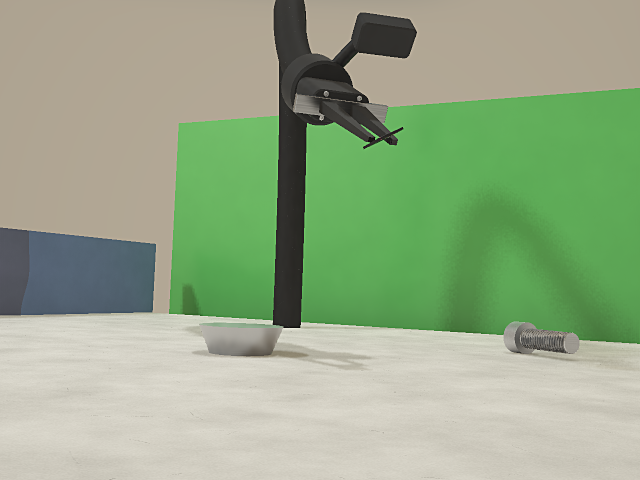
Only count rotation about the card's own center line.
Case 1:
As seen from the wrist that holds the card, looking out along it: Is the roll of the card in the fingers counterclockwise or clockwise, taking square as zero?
clockwise

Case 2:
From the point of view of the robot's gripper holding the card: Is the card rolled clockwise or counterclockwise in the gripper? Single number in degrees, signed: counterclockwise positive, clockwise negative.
-29
